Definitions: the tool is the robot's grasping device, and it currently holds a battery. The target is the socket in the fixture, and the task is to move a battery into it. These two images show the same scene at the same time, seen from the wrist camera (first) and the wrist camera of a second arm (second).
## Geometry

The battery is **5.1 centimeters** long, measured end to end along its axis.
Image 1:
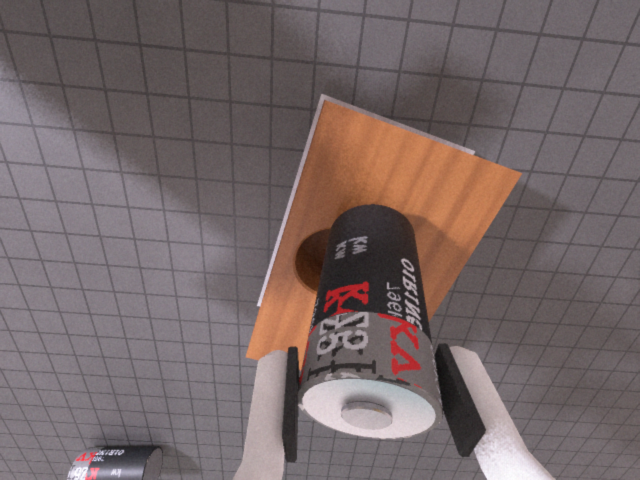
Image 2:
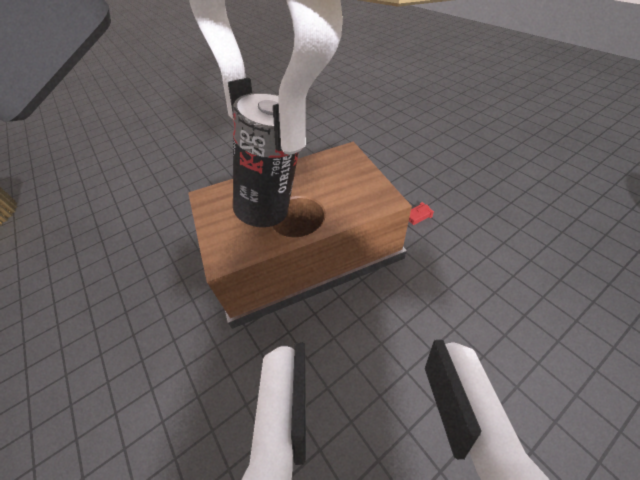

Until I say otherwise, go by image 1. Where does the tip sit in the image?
(371, 239)

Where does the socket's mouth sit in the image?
(333, 264)

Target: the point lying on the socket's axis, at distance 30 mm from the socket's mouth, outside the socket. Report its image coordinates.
(337, 323)

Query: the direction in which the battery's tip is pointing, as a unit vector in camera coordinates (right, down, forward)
[0.15, -0.62, 0.77]

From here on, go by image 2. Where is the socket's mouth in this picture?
(297, 215)

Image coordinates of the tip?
(260, 208)

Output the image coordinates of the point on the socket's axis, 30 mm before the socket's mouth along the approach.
(288, 166)

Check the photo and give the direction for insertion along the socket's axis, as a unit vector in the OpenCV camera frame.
[0.07, 0.65, 0.75]

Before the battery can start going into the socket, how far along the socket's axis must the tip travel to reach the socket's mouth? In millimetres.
6 mm

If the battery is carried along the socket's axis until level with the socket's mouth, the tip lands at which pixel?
(263, 216)

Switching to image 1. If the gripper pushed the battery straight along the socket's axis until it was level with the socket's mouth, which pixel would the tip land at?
(368, 231)

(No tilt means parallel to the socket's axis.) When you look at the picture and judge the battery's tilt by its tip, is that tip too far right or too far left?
The tip is too far right.

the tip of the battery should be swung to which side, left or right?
left

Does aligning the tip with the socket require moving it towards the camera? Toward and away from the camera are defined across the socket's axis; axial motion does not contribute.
no

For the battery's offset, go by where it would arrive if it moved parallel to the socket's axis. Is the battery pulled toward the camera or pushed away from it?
pulled

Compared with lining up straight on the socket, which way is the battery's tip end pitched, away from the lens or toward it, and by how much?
Toward the lens, 11.4°

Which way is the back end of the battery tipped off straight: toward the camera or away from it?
The back end is tipped away from the camera.

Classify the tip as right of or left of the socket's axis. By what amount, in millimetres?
14 mm right

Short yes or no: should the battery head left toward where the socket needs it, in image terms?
Yes

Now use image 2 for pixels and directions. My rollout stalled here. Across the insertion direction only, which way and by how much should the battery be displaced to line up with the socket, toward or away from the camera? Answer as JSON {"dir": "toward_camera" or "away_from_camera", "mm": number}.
{"dir": "toward_camera", "mm": 4}
